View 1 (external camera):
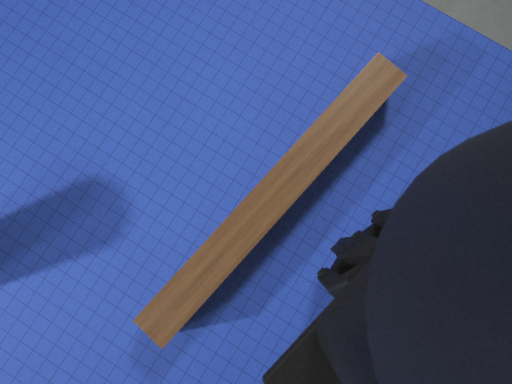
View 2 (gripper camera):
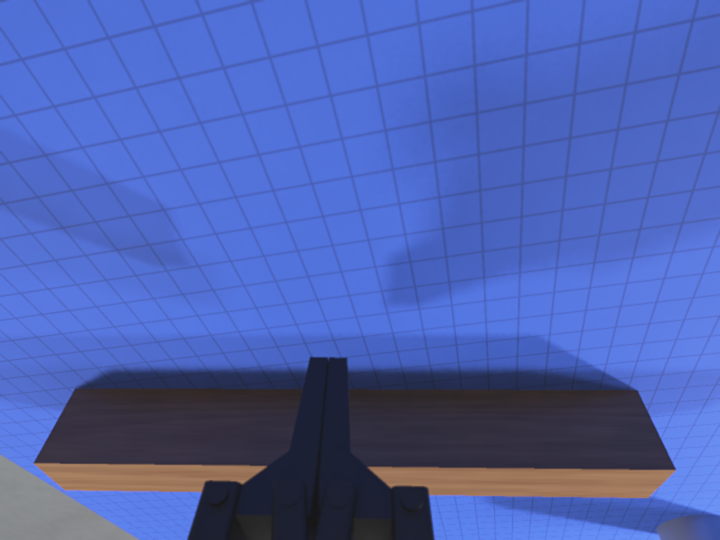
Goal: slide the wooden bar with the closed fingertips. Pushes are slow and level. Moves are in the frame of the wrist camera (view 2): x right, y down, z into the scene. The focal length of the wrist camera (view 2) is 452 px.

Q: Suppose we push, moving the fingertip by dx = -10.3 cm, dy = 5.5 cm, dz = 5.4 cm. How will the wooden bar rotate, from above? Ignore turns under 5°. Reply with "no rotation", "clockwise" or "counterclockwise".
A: counterclockwise

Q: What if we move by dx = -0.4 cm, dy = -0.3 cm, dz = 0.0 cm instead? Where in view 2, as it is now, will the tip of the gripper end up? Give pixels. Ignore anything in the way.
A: (316, 367)

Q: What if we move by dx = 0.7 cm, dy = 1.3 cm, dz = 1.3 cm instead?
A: (354, 409)

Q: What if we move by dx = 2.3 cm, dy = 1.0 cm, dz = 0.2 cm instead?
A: (410, 410)
